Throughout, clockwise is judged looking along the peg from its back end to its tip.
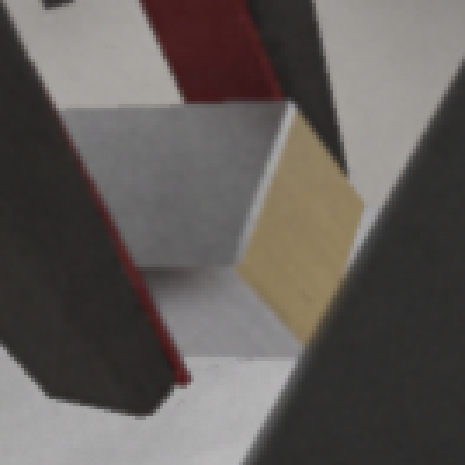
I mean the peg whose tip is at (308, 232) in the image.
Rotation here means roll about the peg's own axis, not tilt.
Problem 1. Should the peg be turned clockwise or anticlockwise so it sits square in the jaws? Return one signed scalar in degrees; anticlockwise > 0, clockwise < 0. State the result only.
+18
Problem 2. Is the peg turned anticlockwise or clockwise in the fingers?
clockwise
